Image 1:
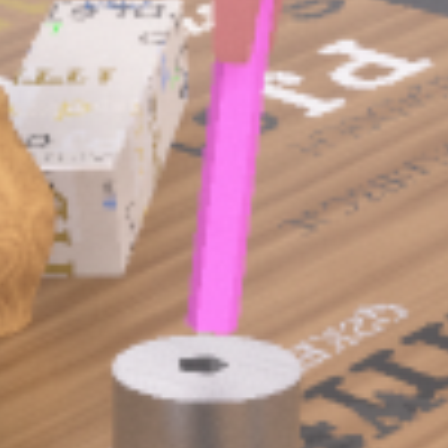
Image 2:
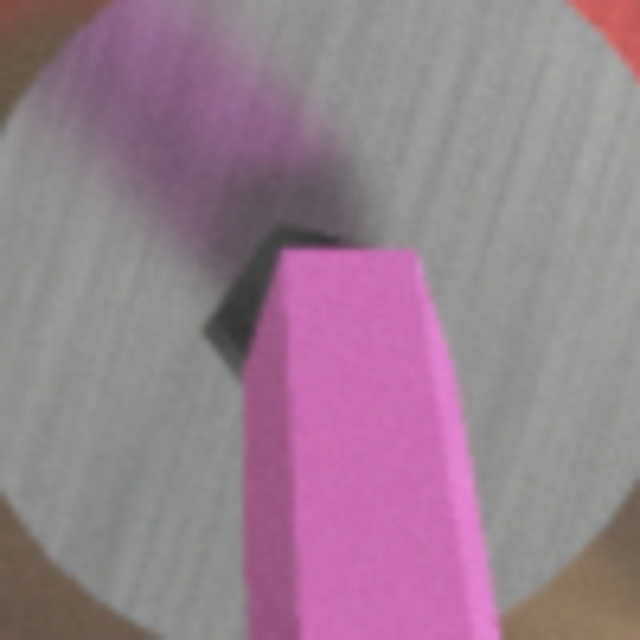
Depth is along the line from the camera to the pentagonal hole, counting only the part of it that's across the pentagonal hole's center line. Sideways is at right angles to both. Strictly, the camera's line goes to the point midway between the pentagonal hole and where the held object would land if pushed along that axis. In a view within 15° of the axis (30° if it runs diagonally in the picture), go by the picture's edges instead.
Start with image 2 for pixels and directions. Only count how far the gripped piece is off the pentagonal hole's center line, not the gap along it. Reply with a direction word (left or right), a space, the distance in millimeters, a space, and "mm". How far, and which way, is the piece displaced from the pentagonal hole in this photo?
right 1.1 mm
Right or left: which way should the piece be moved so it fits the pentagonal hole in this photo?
left
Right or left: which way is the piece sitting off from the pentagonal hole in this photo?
right
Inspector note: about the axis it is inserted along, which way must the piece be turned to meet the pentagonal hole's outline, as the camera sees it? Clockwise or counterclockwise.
clockwise
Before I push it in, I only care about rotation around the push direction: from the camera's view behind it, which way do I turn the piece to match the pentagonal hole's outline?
Clockwise
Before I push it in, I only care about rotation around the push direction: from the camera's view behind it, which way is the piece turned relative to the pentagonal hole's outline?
Counterclockwise
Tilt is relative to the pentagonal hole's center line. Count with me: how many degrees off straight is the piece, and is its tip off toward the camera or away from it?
7 degrees, away from the camera.
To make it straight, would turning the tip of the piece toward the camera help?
Yes
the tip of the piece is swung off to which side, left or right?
right
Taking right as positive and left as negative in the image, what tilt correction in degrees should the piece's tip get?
-6°
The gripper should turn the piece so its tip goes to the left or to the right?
So the tip goes to the left.
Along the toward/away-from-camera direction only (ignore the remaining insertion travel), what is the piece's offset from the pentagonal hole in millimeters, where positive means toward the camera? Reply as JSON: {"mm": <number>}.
{"mm": 1.2}
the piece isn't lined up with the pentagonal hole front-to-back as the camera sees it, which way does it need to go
back, away from the camera
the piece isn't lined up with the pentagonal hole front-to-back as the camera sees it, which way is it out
forward, toward the camera
